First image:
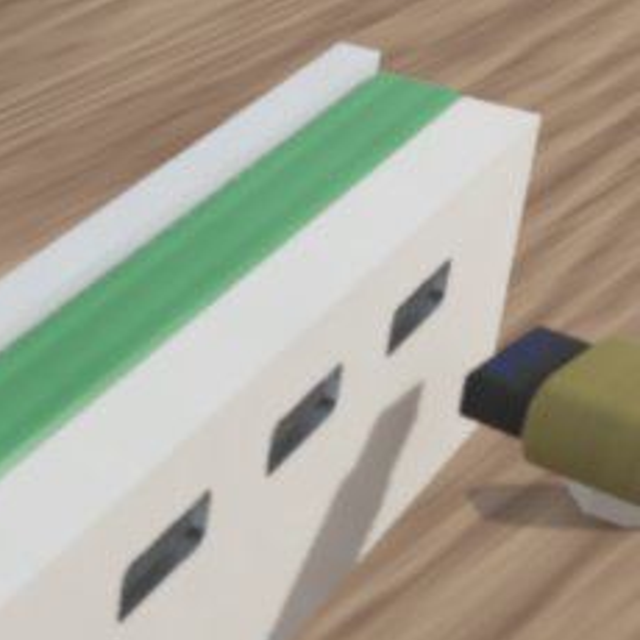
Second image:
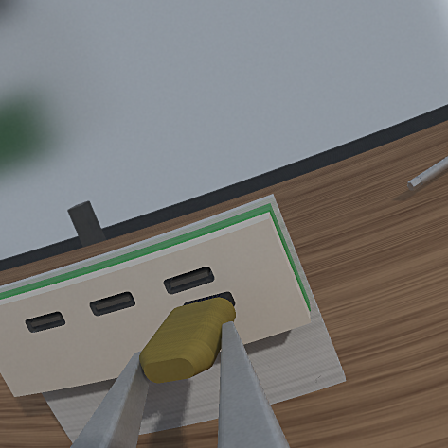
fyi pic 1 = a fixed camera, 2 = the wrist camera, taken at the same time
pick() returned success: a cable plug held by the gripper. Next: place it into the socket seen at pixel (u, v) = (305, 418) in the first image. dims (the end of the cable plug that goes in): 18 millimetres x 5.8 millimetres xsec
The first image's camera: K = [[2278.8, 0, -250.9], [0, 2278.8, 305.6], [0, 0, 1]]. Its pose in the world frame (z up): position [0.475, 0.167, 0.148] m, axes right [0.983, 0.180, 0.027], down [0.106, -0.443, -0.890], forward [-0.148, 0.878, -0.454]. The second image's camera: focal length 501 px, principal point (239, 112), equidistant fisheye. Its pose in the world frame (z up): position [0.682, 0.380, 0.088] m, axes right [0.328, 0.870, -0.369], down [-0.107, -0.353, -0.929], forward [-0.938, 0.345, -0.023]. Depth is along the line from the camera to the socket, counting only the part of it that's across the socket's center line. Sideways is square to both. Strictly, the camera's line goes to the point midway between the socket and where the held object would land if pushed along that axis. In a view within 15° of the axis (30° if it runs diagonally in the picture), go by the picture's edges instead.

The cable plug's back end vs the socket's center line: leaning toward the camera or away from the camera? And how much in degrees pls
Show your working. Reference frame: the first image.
If it were straight, the cable plug would be seen about 77° from end-on
It's seen about 70° from end-on
Its back end leans 77 - 70 = 7° toward the camera, so its tip points away from the camera
Answer: toward, 7 degrees
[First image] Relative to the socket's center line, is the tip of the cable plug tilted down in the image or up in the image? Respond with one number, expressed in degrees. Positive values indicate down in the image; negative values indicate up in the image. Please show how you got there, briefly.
Tip at (499, 369)
10 mm back along its center line: (582, 400)
If it were straight, that would be at (588, 396)
The difference has a component of 6.0 px down in the image
At about 9.12 px/mm, that's 6.0 / 9.12 = 0.7 mm
Its back end leans asin(0.7 / 10) = 4° that way, so its tip points up in the image
Answer: -4
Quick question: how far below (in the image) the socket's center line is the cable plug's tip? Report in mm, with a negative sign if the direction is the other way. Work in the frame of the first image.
-11.1
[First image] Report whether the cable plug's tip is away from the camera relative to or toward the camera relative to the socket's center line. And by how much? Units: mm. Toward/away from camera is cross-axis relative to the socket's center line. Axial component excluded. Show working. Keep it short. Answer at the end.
The first image: tip at (499, 369), socket at (305, 418)
The second image: tip at (209, 303), socket at (112, 304)
Let g be the gap along the axis, d the offset away from the first image's camera, and s the offset downward in the first image
s ≈ -11.1 mm
In the first image it looks 18.3 mm out along the axis: 0.96 g + 0.28 d + 0.01 s = 18.3
In the second image it looks 26.4 mm across the axis (right is positive): 0.87 d + 0.49 s = 26.4
Solving: g = 8.5 mm, d = 36.6 mm
Answer: away, 36.6 mm
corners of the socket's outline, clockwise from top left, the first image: (271, 427), (345, 356), (336, 409), (263, 482)
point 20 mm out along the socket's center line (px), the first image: (500, 482)
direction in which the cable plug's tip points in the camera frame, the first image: [-0.72, -0.33, 0.61]
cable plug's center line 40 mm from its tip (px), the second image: (170, 367)
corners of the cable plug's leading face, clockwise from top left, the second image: (183, 302), (230, 290), (236, 305), (189, 316)
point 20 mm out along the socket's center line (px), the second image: (94, 327)
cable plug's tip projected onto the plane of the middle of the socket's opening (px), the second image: (212, 294)
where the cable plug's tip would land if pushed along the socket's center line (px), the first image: (427, 347)
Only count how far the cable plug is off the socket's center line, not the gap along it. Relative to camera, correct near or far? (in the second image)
Far
